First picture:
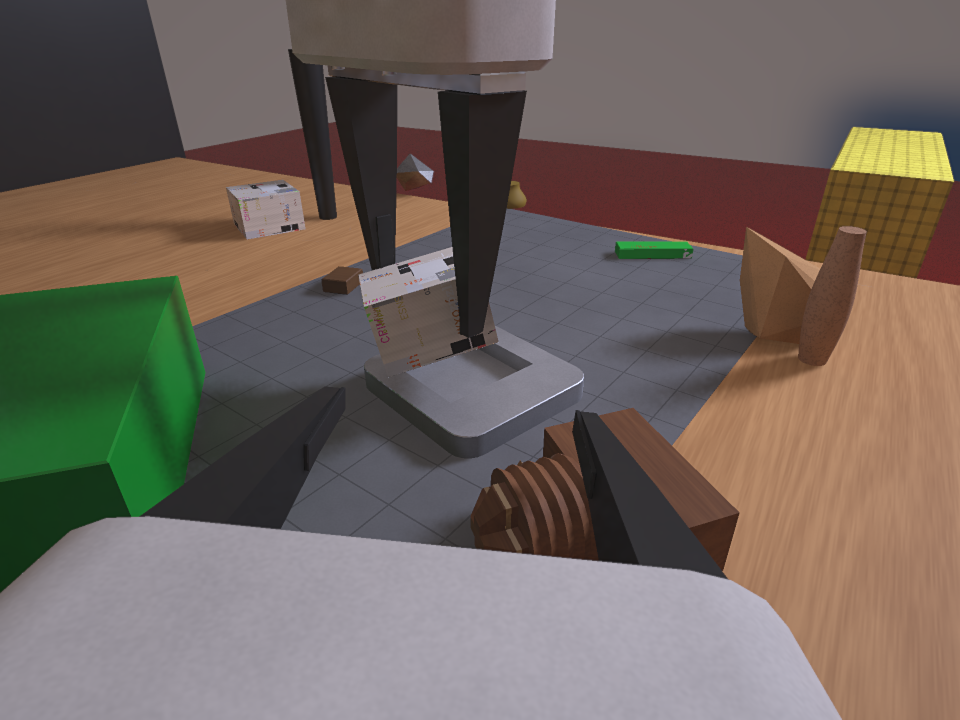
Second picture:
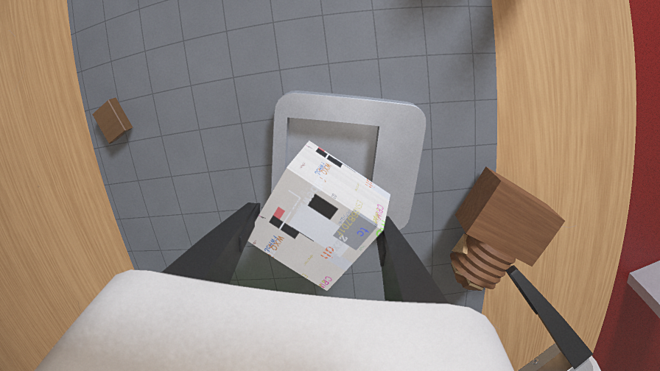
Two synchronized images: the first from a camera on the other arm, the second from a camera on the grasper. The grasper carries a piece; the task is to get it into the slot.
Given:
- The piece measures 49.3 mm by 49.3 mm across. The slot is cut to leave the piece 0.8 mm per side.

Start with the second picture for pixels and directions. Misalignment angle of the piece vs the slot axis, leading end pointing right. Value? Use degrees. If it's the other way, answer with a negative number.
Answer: 11
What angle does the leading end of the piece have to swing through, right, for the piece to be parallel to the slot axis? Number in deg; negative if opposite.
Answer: -11
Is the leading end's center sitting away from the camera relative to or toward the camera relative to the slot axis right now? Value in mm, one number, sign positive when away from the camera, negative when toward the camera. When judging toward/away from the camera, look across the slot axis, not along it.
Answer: 14.3
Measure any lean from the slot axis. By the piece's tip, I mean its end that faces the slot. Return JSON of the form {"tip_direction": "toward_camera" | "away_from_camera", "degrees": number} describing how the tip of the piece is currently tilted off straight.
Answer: {"tip_direction": "toward_camera", "degrees": 8}
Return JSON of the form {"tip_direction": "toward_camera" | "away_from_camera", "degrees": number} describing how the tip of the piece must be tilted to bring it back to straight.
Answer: {"tip_direction": "away_from_camera", "degrees": 8}
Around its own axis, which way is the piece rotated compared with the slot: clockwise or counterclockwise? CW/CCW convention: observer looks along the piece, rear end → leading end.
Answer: clockwise
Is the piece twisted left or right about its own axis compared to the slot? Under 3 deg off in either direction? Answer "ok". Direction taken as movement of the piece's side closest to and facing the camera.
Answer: right
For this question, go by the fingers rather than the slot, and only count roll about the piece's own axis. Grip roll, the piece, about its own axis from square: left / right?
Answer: right
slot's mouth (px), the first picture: (459, 361)
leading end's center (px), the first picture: (434, 339)
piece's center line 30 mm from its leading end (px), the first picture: (417, 278)
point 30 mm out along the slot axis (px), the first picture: (457, 305)
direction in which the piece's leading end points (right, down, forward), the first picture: [0.23, 0.87, 0.43]
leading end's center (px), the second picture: (326, 201)
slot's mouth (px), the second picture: (329, 165)
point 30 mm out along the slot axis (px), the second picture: (326, 184)
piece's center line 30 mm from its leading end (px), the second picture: (310, 232)
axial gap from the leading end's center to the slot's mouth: 17.7 mm
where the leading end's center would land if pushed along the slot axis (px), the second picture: (327, 188)
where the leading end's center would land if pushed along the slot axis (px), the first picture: (436, 371)
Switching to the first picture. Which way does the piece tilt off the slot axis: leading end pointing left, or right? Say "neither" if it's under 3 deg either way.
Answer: right
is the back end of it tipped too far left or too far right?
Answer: left
